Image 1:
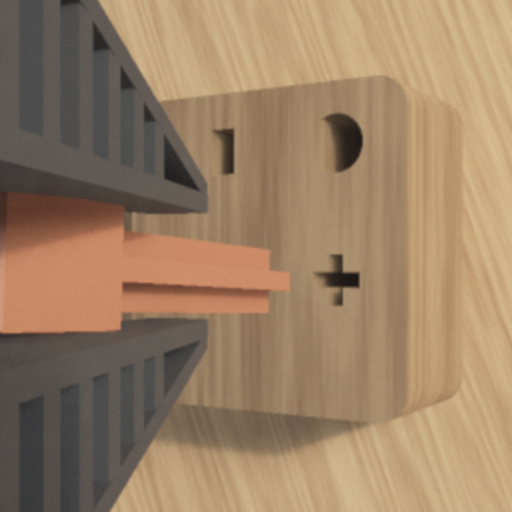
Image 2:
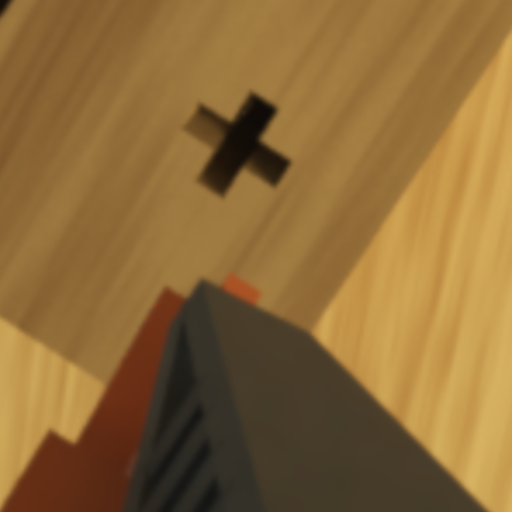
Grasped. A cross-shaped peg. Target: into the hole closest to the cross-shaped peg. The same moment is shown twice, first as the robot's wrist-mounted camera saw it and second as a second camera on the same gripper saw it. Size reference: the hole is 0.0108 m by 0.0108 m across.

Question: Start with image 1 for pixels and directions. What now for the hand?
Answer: Swing the cross-shaped peg's back end 2.7° toward the bottom of the picture and 2.1° to the far side, pivoting on its tip. Move the cross-shaped peg 7.4 mm to the far side. Then push it straight in.

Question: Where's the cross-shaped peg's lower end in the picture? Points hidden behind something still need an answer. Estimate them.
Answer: (263, 281)

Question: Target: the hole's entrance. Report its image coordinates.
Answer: (335, 280)

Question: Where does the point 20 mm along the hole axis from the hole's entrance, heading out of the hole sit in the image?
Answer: (289, 281)

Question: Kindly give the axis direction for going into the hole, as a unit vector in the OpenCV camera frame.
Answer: [0.53, 0.00, 0.85]

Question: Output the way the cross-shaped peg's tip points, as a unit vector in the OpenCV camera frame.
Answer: [0.50, 0.05, 0.86]

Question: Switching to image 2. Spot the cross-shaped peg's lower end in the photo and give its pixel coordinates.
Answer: (213, 332)

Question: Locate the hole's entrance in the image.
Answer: (236, 145)

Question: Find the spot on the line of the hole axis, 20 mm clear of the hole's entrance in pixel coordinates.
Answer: (192, 205)

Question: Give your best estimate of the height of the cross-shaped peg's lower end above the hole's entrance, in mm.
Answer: 42.1

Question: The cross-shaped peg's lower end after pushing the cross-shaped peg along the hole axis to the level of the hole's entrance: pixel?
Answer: (303, 183)

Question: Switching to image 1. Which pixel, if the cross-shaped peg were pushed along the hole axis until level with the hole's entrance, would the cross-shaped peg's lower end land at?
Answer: (368, 278)
